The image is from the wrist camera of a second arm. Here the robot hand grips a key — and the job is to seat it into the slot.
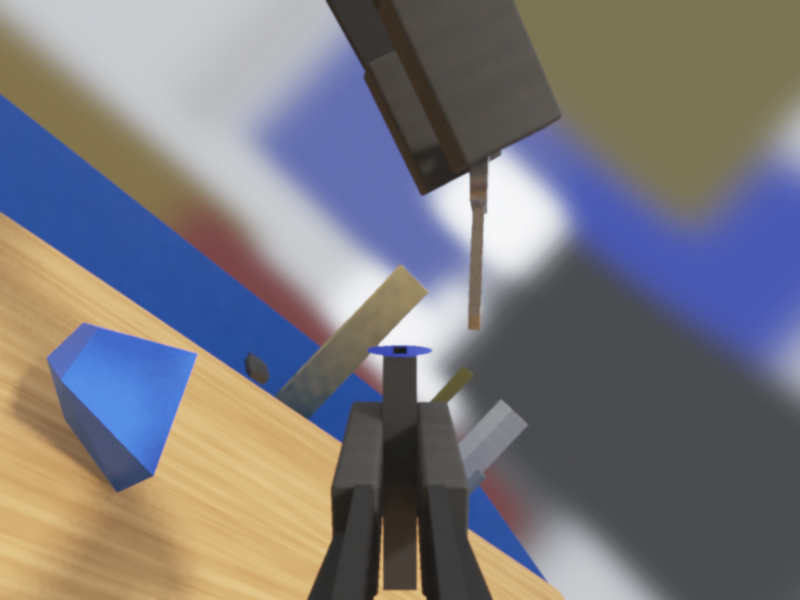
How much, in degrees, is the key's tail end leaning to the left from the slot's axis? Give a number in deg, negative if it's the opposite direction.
-2

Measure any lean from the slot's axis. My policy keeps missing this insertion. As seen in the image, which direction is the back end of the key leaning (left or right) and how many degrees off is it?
Right, 2 degrees

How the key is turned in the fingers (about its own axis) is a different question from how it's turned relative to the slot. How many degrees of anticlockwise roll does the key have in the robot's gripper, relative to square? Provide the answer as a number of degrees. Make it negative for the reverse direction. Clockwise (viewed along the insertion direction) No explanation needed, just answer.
-23

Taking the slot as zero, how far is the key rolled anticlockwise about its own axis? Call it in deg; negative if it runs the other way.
-12

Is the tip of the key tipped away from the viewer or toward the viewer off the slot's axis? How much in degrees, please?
4° toward

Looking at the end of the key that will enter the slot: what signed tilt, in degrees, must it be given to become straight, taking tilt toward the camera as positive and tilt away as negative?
-4°
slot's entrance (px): [400, 350]
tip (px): [474, 329]
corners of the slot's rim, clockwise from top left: [393, 346], [406, 346], [407, 354], [392, 354]
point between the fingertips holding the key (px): [481, 163]
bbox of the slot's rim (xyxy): [392, 346, 407, 354]
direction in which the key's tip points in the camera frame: [-0.04, 1.00, -0.01]
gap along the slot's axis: 4.8 mm
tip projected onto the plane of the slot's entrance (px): [474, 351]
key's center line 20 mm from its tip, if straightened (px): [475, 236]
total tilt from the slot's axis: 5°
